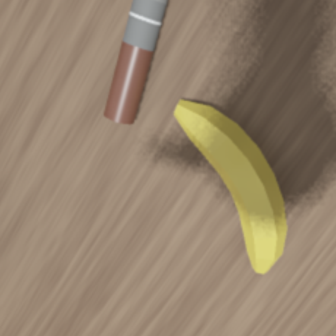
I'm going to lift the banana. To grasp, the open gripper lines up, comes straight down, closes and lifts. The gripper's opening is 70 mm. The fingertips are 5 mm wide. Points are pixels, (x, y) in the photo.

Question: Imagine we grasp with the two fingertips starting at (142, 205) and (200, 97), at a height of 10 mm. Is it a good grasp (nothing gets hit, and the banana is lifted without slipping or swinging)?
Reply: No.
